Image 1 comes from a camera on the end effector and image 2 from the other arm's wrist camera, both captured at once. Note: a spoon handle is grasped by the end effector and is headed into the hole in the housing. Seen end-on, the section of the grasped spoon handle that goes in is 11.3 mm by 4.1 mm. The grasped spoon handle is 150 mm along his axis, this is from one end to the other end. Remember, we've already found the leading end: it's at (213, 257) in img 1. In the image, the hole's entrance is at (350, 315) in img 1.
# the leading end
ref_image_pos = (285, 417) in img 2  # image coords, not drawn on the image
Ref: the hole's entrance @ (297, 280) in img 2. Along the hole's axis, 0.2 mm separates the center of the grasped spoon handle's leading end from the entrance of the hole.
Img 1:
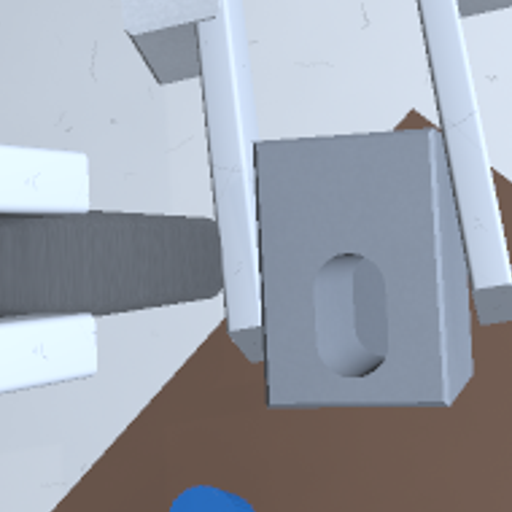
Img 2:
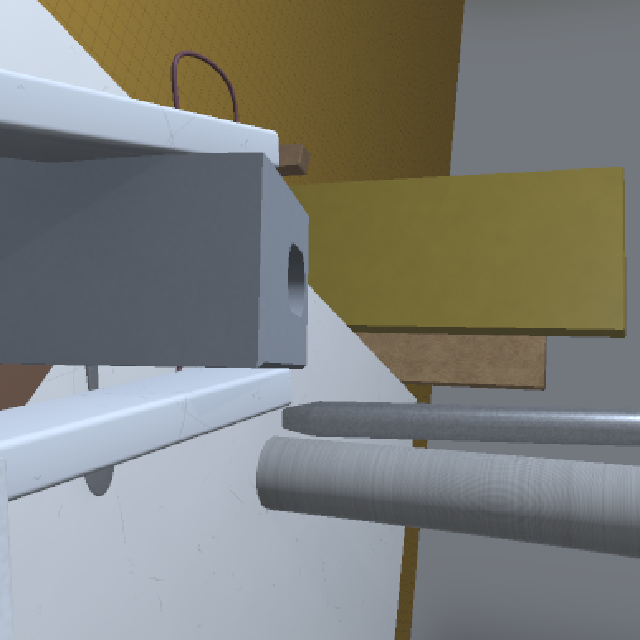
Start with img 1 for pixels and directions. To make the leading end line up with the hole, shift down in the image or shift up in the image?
down
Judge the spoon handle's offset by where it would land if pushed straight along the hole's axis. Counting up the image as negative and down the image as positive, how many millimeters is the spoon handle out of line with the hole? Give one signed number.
-7.8 mm
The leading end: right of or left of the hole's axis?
left
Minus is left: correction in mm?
19.3 mm
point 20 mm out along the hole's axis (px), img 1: (325, 324)
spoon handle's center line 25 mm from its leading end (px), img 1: (163, 260)
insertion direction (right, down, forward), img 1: [0.33, 0.02, 0.95]
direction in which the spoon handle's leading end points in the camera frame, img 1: [0.33, 0.02, 0.95]
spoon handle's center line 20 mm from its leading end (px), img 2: (441, 421)
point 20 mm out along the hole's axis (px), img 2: (437, 281)
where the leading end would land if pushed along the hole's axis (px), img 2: (284, 417)
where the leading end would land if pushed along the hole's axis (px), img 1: (213, 257)
